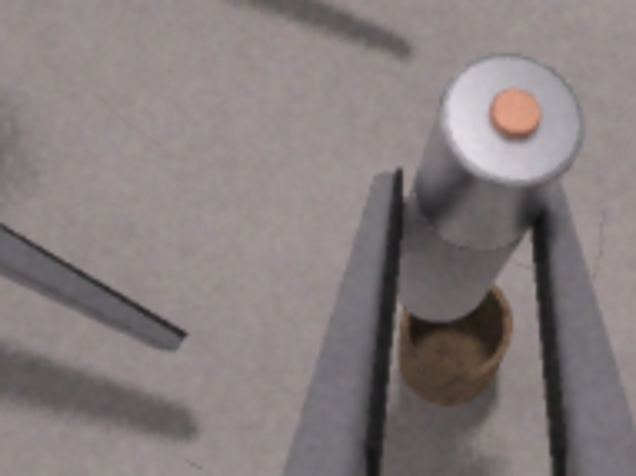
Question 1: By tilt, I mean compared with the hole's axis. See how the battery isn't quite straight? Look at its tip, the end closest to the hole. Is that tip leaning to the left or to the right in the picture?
Left

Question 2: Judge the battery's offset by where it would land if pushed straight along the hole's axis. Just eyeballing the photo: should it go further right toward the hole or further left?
It should go further right.

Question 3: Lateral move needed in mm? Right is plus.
5 mm

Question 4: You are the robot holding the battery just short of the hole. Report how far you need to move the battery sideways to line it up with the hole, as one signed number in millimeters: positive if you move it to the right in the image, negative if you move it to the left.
+5 mm
